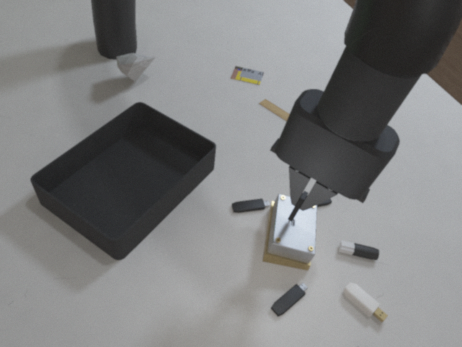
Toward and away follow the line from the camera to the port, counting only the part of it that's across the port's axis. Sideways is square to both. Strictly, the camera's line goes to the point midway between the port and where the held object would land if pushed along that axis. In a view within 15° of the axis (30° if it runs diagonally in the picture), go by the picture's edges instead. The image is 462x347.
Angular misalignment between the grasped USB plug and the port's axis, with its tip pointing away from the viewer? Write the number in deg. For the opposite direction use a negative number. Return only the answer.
0.0
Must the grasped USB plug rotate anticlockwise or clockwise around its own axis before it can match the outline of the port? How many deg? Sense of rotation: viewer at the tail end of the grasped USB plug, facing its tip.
Can't tell exactly from this view: somewhere between 7.0° clockwise and 33.0° anticlockwise. A closer look or another angle would help.
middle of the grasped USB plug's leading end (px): [290, 220]
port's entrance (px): [293, 222]
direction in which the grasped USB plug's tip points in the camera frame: [-0.21, 0.63, 0.75]
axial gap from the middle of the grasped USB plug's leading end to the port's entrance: 0.003 m
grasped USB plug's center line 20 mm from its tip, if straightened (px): [295, 209]
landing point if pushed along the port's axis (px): [289, 221]
